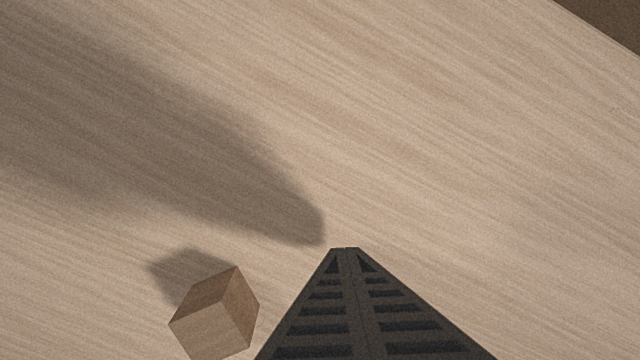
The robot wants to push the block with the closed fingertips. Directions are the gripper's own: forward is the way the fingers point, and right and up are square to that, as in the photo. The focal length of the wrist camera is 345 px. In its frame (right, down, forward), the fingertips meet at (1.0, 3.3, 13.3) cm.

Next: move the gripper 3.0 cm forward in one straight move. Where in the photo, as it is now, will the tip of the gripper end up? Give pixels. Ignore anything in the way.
(339, 234)

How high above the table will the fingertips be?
-1.2 cm

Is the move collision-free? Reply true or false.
false

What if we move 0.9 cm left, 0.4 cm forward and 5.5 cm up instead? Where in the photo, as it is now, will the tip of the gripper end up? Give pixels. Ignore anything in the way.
(317, 120)

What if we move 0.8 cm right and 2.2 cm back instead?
(374, 295)
